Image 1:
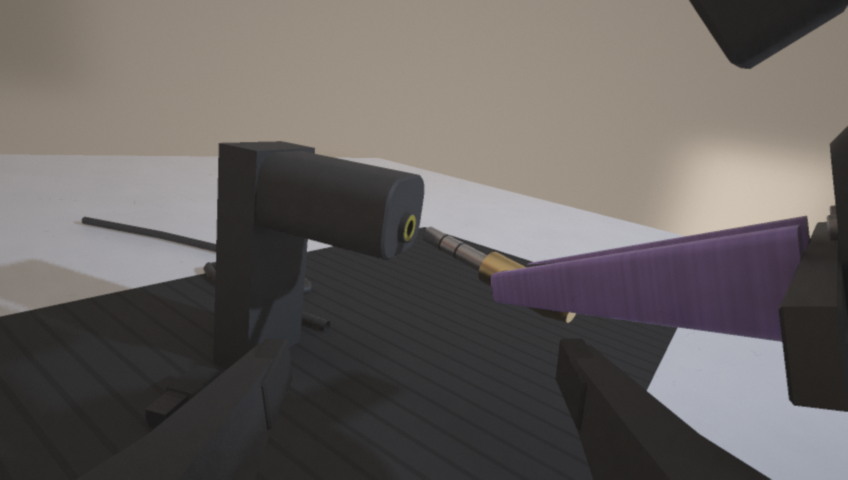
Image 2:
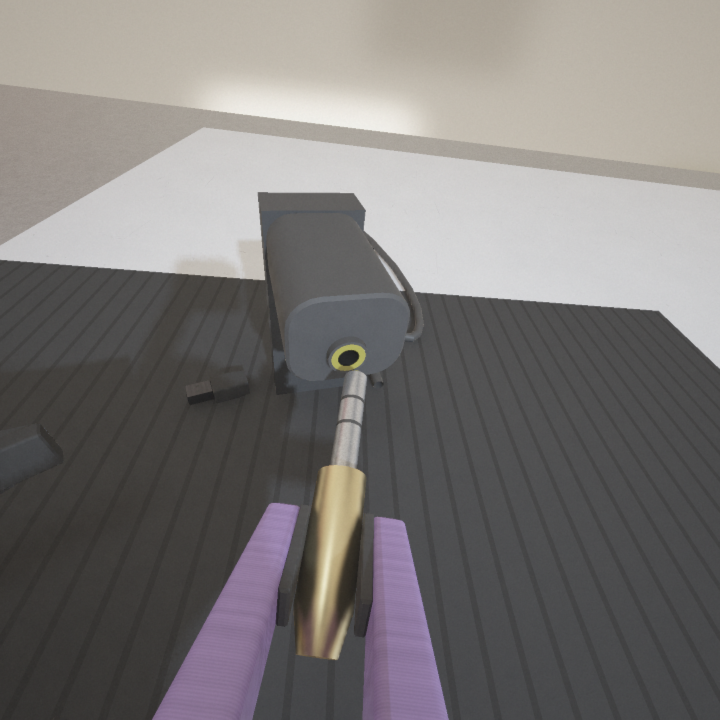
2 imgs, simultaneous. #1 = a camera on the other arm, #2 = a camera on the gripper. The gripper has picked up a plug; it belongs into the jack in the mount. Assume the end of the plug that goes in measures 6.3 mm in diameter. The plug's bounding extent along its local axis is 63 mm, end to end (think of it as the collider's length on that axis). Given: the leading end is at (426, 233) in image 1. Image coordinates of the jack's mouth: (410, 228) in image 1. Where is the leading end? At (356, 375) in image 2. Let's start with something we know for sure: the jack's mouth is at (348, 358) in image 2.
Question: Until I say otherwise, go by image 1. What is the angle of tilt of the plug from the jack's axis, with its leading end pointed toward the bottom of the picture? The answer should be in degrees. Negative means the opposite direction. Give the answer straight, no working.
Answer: -12.0
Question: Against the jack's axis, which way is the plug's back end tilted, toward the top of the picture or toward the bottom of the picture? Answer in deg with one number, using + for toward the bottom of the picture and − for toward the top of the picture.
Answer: 12.0
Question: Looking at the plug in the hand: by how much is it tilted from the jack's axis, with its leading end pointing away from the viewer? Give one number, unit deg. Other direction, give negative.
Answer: 18.3
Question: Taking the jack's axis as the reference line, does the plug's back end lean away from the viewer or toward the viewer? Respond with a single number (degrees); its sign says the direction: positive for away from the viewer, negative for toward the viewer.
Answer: -18.3
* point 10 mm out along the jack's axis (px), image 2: (357, 382)
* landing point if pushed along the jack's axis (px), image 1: (410, 229)
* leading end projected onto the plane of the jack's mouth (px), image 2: (350, 359)
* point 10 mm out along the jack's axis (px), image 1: (434, 233)
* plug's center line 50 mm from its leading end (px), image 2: (328, 574)
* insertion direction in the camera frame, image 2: [-0.27, -0.67, 0.69]
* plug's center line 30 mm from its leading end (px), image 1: (488, 266)
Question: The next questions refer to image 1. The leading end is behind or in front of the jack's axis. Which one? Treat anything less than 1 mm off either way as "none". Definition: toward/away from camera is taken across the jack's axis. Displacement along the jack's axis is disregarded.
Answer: none
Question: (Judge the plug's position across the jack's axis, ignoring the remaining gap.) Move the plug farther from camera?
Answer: No
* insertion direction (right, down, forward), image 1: [-0.92, -0.23, 0.31]
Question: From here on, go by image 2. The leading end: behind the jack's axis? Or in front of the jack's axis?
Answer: behind
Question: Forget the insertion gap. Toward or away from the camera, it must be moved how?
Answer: Toward the camera
